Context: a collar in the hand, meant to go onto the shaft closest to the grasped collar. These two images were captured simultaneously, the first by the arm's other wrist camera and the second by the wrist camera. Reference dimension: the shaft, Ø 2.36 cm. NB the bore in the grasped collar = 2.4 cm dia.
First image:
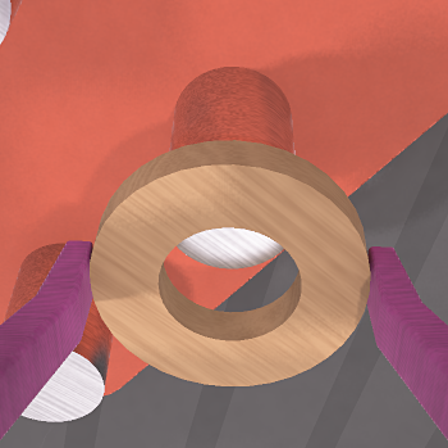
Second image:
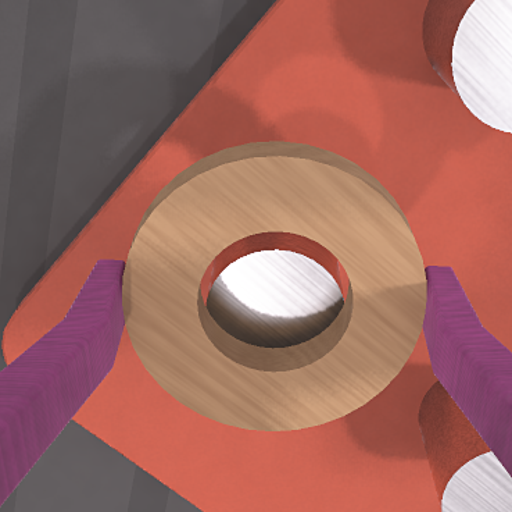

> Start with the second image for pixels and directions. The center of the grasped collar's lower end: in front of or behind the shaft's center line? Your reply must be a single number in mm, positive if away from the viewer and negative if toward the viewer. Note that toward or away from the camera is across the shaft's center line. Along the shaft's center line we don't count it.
-7.2

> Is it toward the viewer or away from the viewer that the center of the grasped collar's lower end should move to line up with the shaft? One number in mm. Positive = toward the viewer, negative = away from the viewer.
-7.2

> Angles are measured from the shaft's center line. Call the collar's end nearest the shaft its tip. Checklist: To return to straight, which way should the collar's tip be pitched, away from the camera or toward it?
The tip should be pitched 3° away from the camera.

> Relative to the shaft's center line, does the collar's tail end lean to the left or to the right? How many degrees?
Right, 1°

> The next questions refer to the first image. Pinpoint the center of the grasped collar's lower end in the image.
(231, 259)

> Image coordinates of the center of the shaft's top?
(231, 215)

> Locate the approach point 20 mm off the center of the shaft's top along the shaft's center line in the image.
(229, 293)

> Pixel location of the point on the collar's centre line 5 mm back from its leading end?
(230, 277)

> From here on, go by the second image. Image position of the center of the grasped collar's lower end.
(274, 283)

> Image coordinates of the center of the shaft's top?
(275, 316)

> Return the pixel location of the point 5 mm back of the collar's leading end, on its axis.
(275, 296)

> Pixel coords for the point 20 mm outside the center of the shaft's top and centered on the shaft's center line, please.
(274, 372)

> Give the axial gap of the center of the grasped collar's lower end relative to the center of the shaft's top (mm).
2.9 mm

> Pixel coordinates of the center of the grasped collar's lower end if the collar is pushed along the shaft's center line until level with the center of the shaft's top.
(274, 276)

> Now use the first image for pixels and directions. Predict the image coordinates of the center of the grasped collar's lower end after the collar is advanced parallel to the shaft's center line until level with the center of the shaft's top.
(231, 249)
